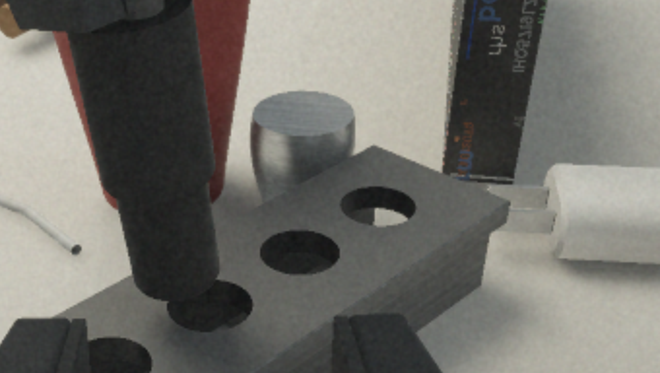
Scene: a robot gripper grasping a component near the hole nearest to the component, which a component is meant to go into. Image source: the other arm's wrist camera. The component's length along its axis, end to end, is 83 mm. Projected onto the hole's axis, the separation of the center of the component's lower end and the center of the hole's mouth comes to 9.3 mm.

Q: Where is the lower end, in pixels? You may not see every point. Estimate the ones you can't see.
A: (177, 274)
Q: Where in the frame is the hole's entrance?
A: (209, 305)
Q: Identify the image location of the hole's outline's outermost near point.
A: (212, 332)
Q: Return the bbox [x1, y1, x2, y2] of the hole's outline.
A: [167, 279, 252, 332]
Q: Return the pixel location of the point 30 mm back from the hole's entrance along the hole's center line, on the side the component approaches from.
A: (204, 181)
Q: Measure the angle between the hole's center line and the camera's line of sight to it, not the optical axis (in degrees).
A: 53°
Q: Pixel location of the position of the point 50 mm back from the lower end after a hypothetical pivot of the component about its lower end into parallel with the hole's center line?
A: (160, 38)
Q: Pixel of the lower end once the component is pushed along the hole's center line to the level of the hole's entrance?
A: (180, 310)
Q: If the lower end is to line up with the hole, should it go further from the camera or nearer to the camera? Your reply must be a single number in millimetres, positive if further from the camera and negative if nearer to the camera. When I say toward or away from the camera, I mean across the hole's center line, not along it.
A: 1
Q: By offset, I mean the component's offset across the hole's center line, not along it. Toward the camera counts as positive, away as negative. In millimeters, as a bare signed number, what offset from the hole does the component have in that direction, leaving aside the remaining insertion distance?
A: 1
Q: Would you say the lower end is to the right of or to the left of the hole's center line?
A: left
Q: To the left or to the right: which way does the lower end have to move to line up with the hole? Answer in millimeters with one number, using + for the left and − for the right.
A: -6
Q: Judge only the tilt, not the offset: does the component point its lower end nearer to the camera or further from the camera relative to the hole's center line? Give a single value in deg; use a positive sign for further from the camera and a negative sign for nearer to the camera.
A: 2
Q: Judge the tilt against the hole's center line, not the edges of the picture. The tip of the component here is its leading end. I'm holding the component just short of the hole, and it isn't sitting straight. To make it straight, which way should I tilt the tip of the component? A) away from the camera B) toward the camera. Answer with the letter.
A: B
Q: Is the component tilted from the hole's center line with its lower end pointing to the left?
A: no
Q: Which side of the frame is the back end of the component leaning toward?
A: Left
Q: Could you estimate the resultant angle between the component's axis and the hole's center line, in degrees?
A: 5°
